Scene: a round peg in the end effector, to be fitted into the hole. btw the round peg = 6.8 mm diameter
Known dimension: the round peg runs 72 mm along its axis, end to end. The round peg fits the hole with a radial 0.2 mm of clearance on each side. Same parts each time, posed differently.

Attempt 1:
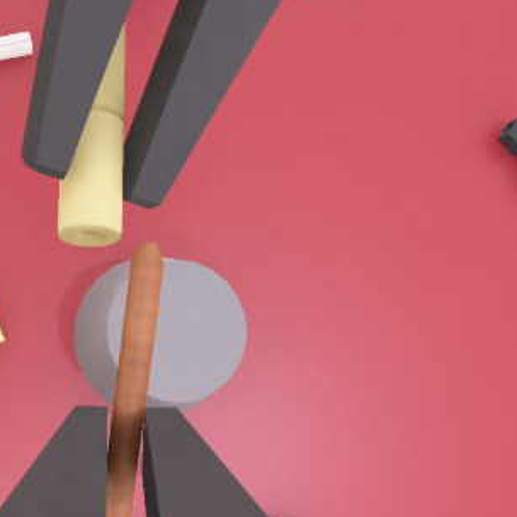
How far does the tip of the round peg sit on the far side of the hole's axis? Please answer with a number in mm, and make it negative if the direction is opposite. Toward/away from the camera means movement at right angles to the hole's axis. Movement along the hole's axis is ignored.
1
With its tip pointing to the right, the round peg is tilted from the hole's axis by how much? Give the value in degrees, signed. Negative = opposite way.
6
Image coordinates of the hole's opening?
[89, 236]

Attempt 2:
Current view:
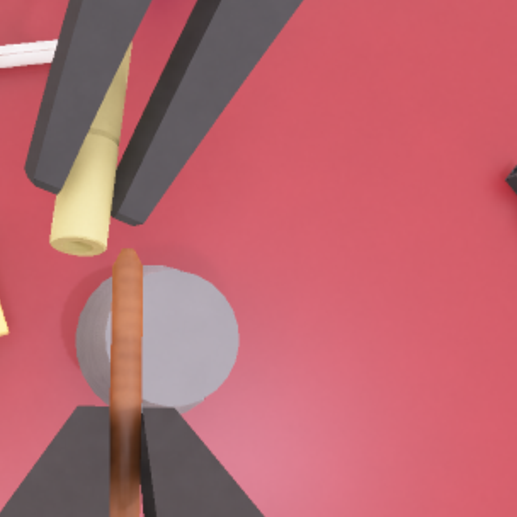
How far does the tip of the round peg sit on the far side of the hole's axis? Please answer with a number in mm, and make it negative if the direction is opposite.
-5
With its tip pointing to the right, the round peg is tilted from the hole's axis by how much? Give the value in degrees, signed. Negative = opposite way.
-5
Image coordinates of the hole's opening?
[77, 246]

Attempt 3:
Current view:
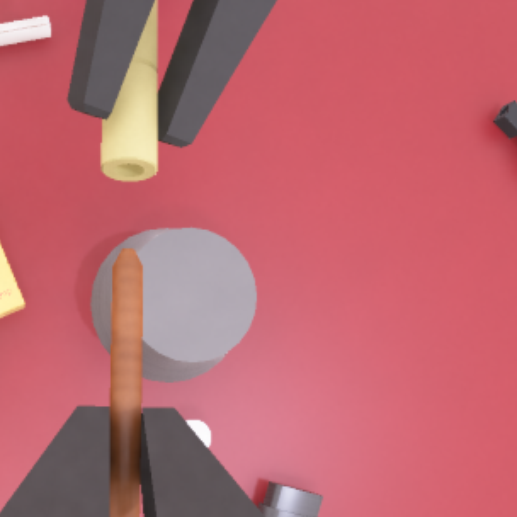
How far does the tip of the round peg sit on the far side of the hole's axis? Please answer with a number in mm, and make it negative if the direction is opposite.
0
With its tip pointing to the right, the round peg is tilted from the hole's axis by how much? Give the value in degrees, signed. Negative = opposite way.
0
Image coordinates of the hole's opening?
[129, 170]

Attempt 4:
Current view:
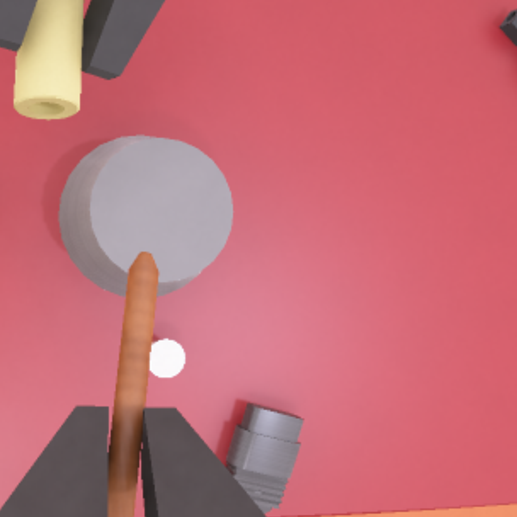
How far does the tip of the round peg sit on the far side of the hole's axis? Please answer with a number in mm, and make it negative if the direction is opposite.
26
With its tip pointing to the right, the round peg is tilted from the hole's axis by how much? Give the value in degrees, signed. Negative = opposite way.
5
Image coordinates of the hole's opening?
[46, 108]

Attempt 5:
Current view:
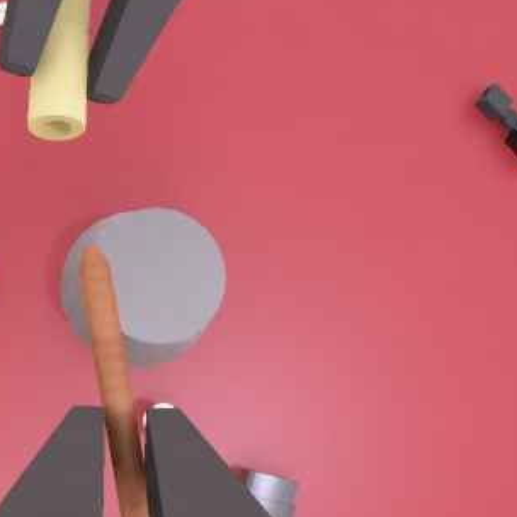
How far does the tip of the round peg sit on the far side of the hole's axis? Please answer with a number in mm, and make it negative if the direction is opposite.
2
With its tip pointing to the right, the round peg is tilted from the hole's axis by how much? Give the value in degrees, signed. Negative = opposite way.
-11
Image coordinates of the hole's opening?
[56, 128]

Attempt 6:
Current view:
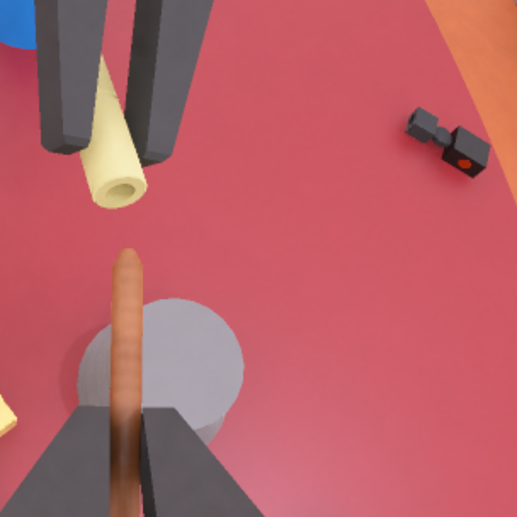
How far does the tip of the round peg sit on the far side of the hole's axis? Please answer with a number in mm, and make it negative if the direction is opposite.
-1
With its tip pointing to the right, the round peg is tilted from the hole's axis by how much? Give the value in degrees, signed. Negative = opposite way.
17
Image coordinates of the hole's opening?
[120, 193]

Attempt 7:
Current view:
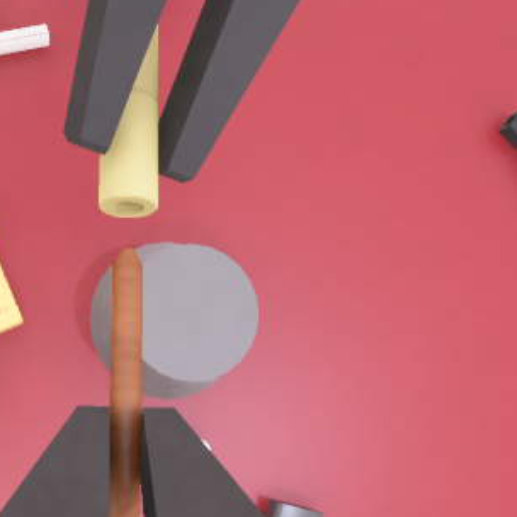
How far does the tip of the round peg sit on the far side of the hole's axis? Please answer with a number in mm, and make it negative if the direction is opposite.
4
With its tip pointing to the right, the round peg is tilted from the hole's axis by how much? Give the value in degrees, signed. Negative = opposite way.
0
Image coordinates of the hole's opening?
[128, 207]
